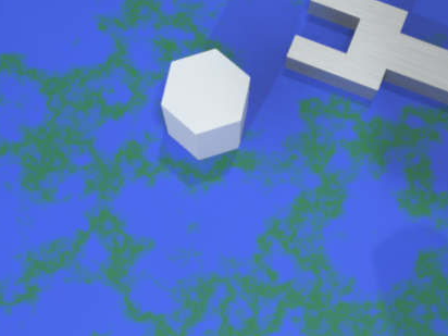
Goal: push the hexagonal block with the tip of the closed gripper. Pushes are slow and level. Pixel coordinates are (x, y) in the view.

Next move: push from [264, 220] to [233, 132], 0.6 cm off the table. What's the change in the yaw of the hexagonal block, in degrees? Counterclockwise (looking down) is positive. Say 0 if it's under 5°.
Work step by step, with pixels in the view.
In the view, it goes mostly up.
The center of mass is at [206, 107]. Projected to the push's height, it's at [207, 116].
The push's line passes right of the center of mass.
Pushing up, right of the center of mass, turns it counterclockwise.
Answer: 33
